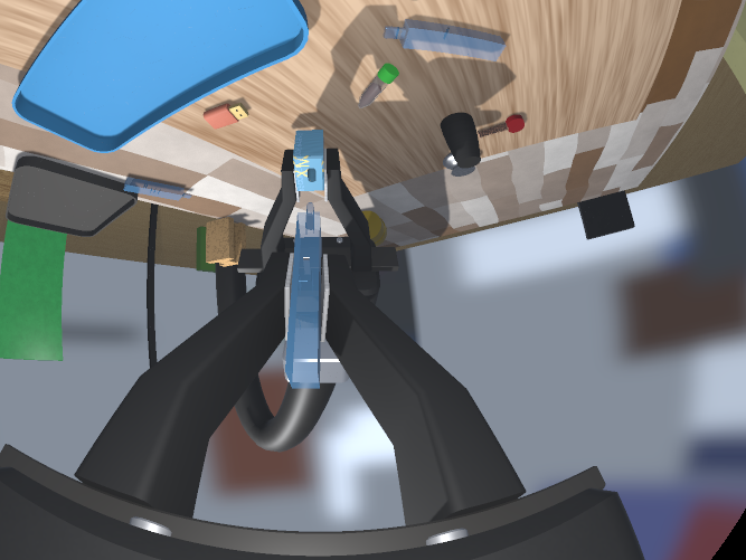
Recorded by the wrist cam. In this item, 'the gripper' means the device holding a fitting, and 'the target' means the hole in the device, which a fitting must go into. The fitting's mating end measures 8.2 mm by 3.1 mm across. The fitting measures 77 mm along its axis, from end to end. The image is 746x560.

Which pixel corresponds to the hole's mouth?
(311, 175)

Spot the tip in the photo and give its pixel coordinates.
(310, 209)

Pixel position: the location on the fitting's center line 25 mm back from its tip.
(308, 250)

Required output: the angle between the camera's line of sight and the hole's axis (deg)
40.5°

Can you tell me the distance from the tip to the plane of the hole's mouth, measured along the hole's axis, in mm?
20.8 mm

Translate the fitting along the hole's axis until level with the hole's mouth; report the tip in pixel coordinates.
(311, 178)

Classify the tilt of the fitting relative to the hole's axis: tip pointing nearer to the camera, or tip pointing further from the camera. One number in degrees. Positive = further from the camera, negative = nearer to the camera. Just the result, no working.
7.5

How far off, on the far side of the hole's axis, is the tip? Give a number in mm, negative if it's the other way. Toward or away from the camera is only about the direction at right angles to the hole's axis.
2.3

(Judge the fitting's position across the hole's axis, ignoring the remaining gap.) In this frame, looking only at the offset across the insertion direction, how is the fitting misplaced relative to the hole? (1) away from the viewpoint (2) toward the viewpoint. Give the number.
1

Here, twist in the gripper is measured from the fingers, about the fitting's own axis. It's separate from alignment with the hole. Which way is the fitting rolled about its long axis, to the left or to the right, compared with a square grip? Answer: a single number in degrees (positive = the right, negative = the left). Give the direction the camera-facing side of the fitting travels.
-5.6

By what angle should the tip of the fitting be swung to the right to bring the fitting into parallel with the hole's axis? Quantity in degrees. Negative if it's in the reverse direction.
-0.3
